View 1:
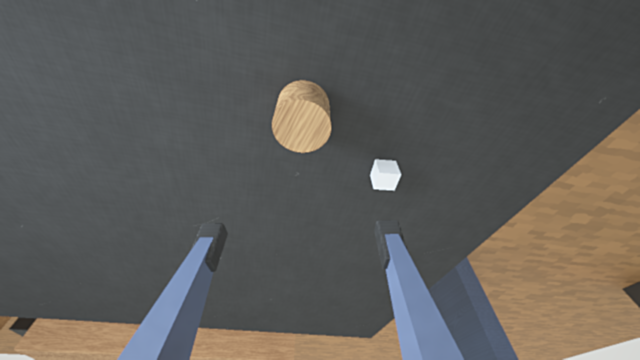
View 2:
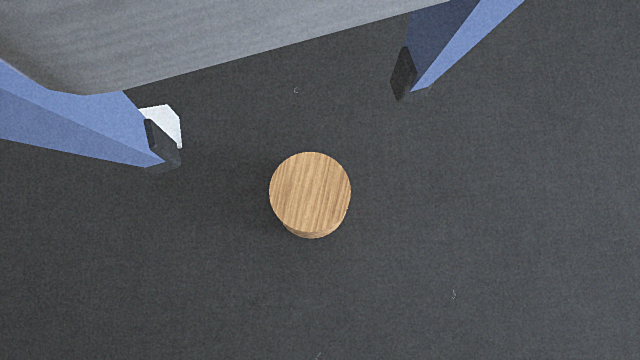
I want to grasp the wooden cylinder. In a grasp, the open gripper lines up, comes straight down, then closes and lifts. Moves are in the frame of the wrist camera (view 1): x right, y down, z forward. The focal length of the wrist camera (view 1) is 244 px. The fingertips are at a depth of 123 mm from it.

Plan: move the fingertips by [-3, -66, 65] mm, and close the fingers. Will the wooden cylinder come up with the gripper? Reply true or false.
true

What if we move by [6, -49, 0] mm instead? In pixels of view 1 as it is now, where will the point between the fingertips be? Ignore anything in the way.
[312, 130]

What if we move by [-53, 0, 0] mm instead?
[195, 227]

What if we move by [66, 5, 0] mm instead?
[430, 237]

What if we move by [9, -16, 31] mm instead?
[319, 193]

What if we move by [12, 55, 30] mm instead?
[324, 305]

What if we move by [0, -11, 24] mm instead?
[303, 202]

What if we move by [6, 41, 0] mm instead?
[313, 308]

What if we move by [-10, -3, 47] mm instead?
[291, 210]
